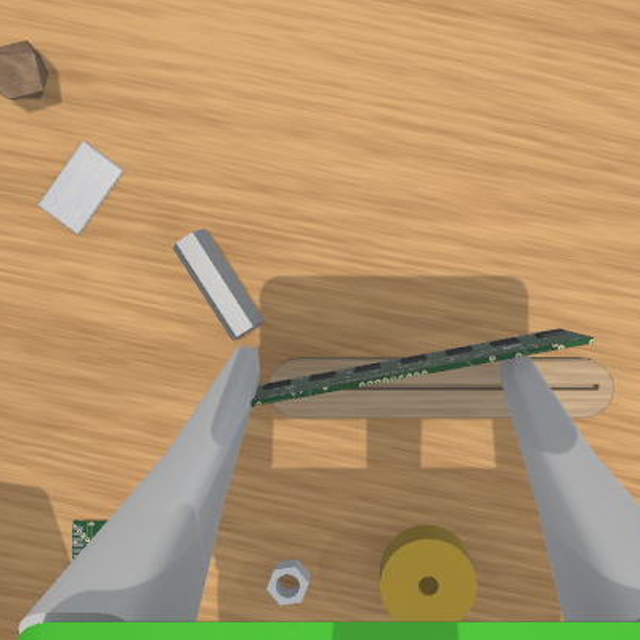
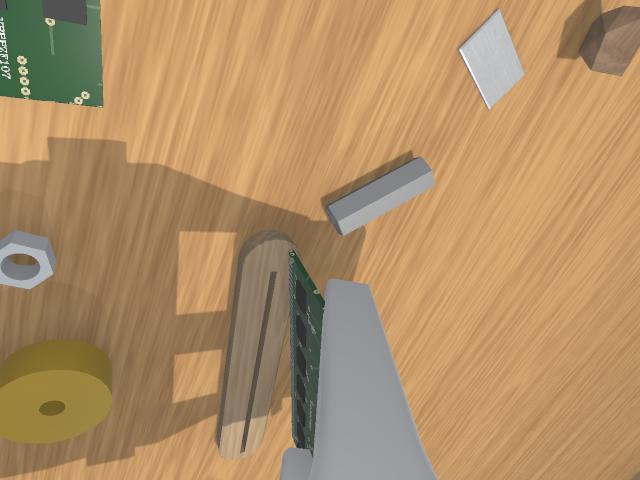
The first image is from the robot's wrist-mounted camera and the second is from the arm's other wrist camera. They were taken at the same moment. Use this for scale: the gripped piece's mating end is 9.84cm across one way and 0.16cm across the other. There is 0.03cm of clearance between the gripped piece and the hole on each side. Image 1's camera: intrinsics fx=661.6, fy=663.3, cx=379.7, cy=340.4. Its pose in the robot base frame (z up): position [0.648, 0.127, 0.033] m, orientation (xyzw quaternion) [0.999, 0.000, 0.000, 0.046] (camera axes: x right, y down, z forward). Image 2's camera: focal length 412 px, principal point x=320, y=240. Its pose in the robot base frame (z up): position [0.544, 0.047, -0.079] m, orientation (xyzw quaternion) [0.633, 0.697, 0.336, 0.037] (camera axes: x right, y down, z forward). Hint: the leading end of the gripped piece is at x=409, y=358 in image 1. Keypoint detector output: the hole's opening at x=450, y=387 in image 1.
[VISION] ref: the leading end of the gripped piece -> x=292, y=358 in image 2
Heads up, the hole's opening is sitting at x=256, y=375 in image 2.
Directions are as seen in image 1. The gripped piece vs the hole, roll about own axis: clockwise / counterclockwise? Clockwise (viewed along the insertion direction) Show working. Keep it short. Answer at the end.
Across its leading end, its midline runs from x=267, y=385 to x=552, y=332
Matched to the hole, that would run from x=264, y=358 to x=554, y=358
So it's rolled about 11° counterclockwise
Answer: counterclockwise
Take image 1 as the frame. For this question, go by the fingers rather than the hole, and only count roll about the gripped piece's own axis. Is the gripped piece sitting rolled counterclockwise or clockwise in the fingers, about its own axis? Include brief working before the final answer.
Across its leading end, its midline runs from x=267, y=385 to x=552, y=332
Square in the fingers, that would run from x=264, y=358 to x=554, y=358
So it's rolled about 11° counterclockwise
Answer: counterclockwise
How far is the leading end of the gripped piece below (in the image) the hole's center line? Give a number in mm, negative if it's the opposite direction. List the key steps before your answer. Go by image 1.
Leading end at x=409, y=358, hole at x=450, y=387
Gap along the axis ≈ 6.8 mm
Pushed straight in, it lands at x=408, y=356
Its miss has a component of 30.9 px toward the top of the picture
Scale that way ≈ 2.98 px/mm
Offset = 30.9 / 2.98 = 10.4 mm
Answer: -10.4
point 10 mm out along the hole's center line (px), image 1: x=454, y=392
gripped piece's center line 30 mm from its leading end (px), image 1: x=414, y=371
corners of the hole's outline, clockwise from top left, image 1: x=309, y=384, x=592, y=384, x=592, y=390, x=309, y=390
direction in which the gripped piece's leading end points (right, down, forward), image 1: [0.00, -0.09, 1.00]
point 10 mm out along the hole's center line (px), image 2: x=262, y=396
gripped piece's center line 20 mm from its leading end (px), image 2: x=311, y=402
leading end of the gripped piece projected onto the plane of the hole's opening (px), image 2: x=286, y=345
